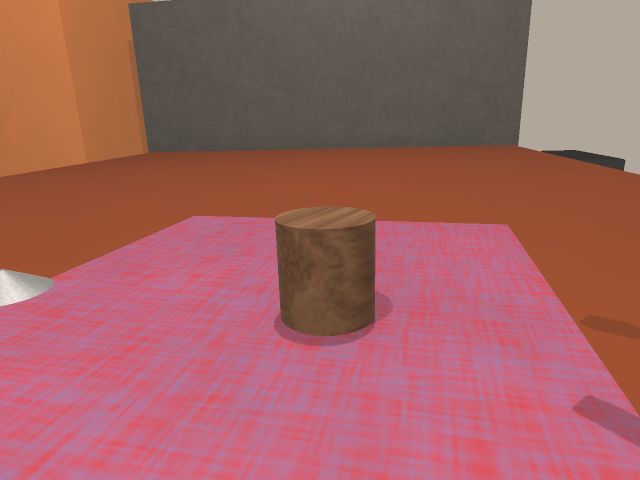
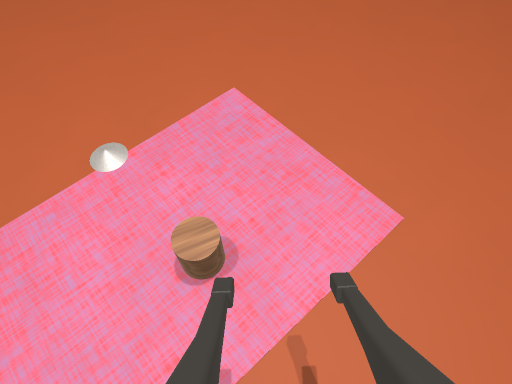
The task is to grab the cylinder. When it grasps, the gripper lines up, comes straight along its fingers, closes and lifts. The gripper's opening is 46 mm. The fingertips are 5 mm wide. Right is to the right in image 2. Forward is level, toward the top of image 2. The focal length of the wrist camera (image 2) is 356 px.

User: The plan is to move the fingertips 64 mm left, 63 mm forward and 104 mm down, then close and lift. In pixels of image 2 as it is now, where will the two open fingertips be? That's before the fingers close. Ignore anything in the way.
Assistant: (169, 253) and (225, 250)

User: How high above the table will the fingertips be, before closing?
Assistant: 20 mm

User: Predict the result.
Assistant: It's held firmly, and lifts cleanly.

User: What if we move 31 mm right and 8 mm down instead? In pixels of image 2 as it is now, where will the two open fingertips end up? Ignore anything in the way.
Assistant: (297, 289) and (390, 285)

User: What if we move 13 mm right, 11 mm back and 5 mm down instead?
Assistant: (262, 311) and (359, 307)

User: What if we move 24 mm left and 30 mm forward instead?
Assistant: (191, 229) and (278, 225)

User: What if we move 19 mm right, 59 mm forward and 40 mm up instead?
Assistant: (271, 134) and (368, 130)

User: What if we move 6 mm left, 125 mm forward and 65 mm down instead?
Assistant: (237, 162) and (293, 160)

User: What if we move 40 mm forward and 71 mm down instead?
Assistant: (243, 262) and (308, 260)

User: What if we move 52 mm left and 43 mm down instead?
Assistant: (151, 309) and (230, 306)
